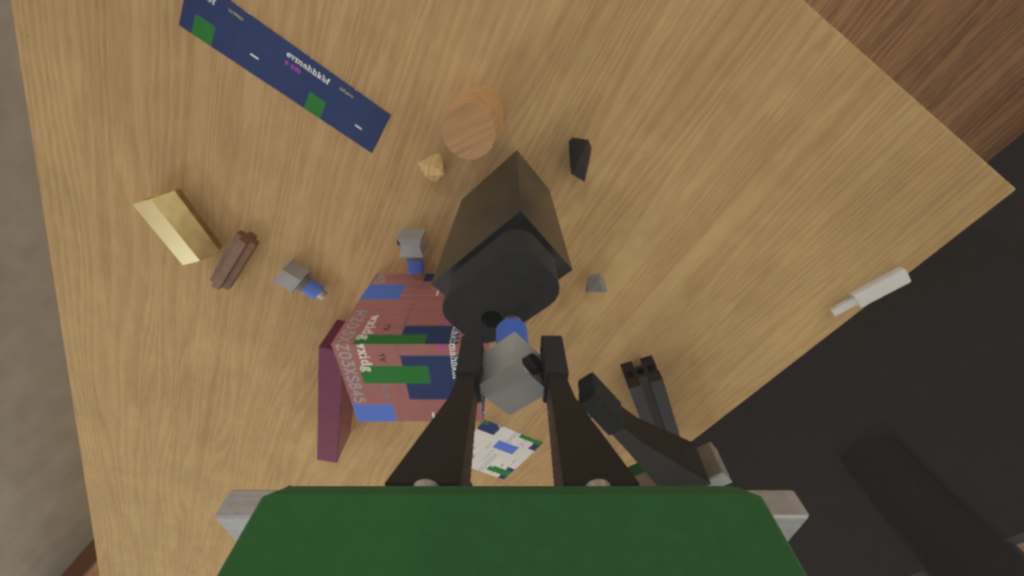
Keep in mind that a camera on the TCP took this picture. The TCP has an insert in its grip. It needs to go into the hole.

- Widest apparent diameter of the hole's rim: 22 px
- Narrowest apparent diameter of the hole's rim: 17 px
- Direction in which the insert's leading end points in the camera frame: [0.00, -0.53, 0.85]
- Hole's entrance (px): [491, 319]
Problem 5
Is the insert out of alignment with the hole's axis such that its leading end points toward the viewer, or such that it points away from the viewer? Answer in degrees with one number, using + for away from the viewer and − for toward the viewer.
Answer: 0
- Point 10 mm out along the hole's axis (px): [490, 335]
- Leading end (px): [512, 323]
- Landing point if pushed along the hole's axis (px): [512, 319]
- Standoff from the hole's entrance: 2 mm
